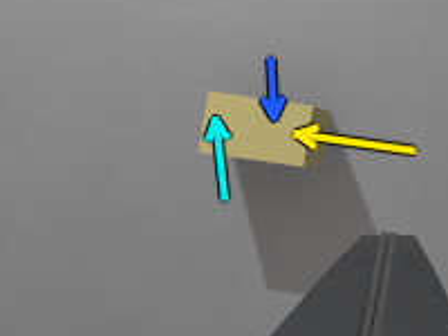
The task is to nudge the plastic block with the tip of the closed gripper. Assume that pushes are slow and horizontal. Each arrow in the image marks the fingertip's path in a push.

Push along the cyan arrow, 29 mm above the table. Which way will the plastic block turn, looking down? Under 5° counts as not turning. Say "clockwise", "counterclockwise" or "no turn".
clockwise
